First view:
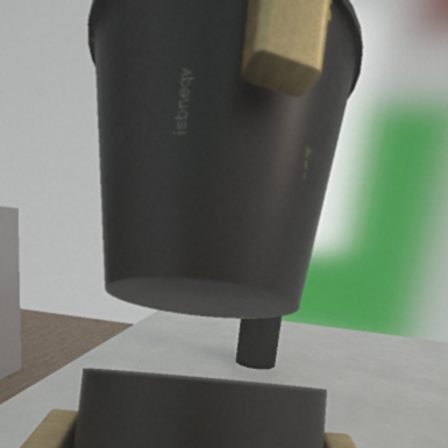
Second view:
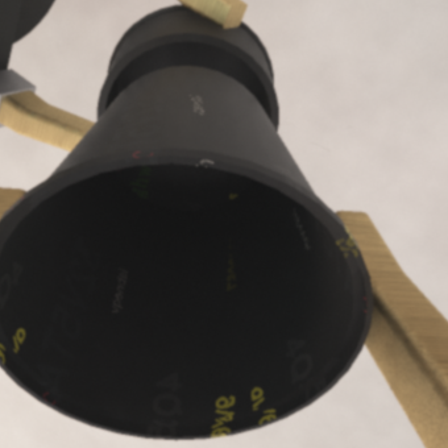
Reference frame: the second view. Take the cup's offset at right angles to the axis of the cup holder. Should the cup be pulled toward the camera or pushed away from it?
pushed
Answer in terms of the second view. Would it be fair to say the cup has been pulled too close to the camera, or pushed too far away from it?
pulled
